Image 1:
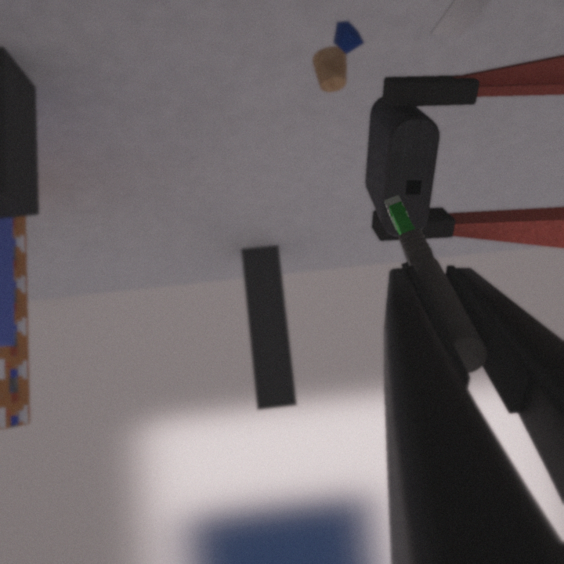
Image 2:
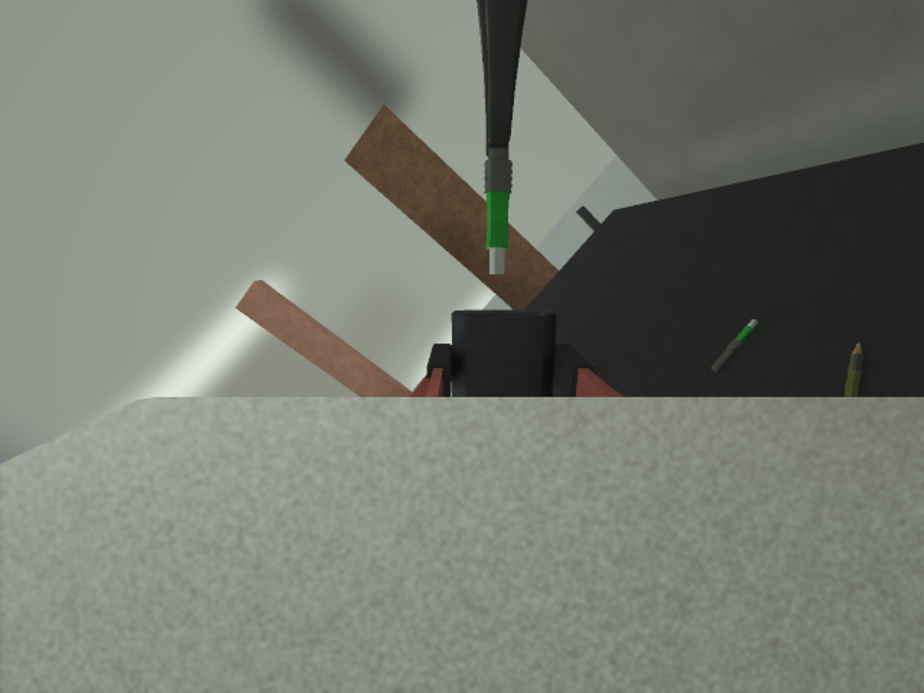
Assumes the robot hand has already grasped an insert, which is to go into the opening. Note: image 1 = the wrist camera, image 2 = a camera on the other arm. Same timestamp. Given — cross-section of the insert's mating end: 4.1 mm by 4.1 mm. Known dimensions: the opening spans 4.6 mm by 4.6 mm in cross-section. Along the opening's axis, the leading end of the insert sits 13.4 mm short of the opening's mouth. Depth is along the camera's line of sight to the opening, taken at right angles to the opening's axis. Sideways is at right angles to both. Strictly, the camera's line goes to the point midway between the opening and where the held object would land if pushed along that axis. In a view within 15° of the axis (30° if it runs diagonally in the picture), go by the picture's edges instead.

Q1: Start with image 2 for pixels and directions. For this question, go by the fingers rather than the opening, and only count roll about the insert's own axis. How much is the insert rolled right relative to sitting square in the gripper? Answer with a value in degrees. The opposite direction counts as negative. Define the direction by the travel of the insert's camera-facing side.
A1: +23
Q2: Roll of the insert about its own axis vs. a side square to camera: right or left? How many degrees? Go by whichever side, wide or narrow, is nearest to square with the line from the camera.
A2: Can't tell exactly from this view: probably between 3° left and 58° right. I'd look again from closer, or from another side.
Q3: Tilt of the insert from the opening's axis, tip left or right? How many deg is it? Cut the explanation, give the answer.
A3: 0°
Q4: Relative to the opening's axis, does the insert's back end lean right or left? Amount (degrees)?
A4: 0°
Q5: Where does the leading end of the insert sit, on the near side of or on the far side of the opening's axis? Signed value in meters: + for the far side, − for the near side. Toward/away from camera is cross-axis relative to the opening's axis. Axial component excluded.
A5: +0.0087
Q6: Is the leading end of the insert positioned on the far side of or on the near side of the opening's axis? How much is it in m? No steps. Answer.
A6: Far side, 0.0087 m
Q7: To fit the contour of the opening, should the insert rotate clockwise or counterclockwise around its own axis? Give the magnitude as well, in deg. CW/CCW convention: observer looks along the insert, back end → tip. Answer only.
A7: Clockwise, 23°
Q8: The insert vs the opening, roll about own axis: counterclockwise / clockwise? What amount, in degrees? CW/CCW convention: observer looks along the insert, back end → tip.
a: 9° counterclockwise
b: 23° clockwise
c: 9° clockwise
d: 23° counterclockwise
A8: d
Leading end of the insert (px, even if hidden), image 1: (393, 203)
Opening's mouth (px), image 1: (413, 187)
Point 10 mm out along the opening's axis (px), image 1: (421, 198)
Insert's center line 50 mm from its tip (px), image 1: (437, 295)
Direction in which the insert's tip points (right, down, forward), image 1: [0.02, -0.50, 0.87]
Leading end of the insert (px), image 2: (496, 274)
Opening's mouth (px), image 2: (498, 311)
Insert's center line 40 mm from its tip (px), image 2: (498, 160)
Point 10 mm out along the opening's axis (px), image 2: (499, 283)
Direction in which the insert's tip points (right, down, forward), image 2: [0.00, 0.98, 0.17]
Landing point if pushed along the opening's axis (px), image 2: (496, 309)
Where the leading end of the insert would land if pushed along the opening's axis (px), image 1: (384, 187)
